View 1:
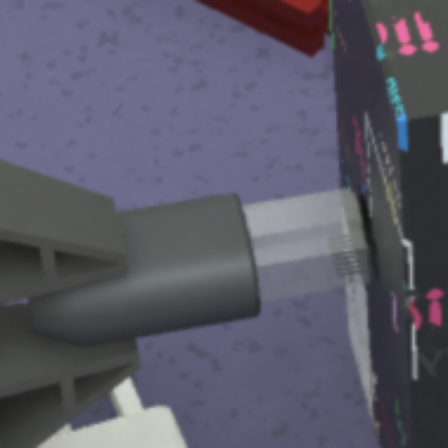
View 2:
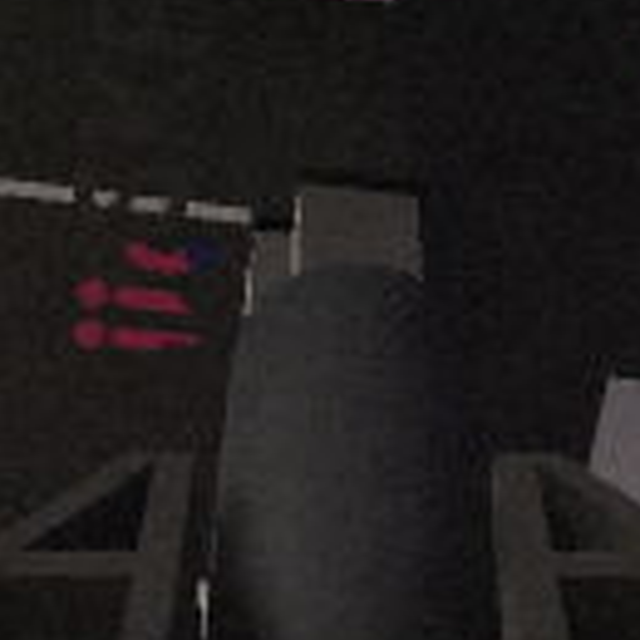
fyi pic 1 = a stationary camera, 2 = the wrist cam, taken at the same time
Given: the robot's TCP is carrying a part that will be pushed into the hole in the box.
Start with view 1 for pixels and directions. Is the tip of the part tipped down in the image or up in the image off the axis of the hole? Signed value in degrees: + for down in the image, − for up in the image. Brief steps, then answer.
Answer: Tip at (361, 234)
30 mm back along its center line: (135, 273)
If it were straight, that would be at (135, 272)
The difference has a component of 0.5 px down in the image
At about 7.64 px/mm, that's 0.5 / 7.64 = 0.1 mm
Its back end leans asin(0.1 / 30) = 0° that way
So: 0
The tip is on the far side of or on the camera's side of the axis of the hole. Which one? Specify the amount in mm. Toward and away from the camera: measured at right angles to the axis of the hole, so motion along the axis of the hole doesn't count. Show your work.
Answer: View 1: tip at (361, 234), hole at (368, 235)
View 2: tip at (345, 277), hole at (350, 269)
Let g be the gap along the axis, d the offset away from view 1's camera, and s the offset downward in view 1
s ≈ -0.2 mm
In view 1 it looks 1.0 mm out along the axis: 0.99 g + 0.11 d = 1.0
In view 2 it looks 0.5 mm out along the axis: 0.47 g + 0.7 d - 0.53 s = 0.5
Solving: g = 1.0 mm, d = -0.1 mm
So: camera's side, 0.1 mm
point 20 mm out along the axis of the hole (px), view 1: (219, 260)
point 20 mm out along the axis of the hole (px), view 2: (351, 457)
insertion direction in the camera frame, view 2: [0.00, -0.44, 0.90]
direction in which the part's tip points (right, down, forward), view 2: [0.00, -0.44, 0.90]
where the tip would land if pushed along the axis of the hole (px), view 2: (345, 268)
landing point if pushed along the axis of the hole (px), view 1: (368, 233)
